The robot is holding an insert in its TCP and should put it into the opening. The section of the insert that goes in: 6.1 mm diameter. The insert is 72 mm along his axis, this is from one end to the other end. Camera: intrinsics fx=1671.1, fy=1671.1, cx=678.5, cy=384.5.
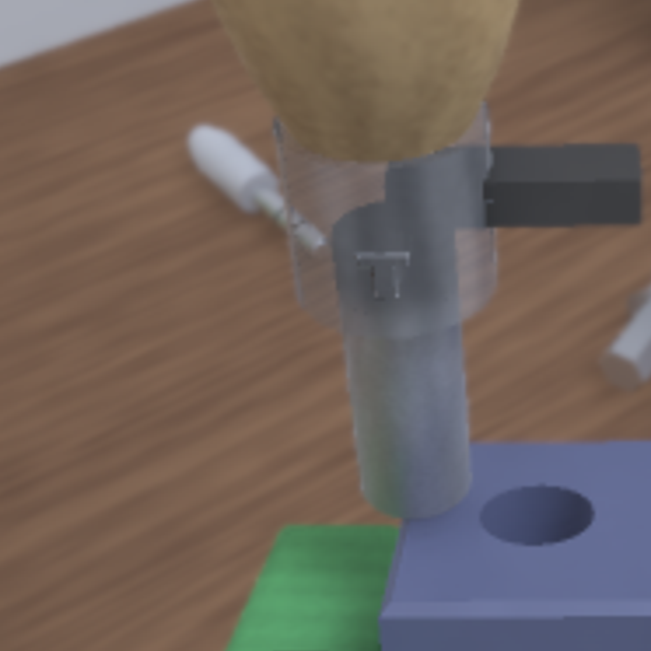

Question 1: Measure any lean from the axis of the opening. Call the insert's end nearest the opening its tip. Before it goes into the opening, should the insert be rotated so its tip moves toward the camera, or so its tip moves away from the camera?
It should be rotated so its tip moves toward the camera.
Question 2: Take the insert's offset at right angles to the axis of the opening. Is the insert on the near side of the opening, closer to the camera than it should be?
No
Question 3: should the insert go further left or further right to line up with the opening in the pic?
further right
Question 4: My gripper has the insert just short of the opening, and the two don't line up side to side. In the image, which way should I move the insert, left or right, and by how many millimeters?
Right, 6.5 mm
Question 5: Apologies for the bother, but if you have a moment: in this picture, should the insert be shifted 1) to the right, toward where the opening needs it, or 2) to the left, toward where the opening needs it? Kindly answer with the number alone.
1
